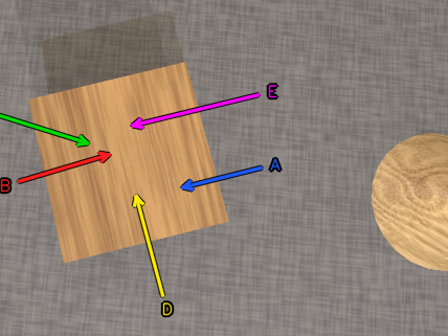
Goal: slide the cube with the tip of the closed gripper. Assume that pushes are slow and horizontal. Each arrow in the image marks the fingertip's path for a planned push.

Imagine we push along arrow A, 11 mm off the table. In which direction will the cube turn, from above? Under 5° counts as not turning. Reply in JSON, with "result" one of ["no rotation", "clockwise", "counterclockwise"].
{"result": "clockwise"}
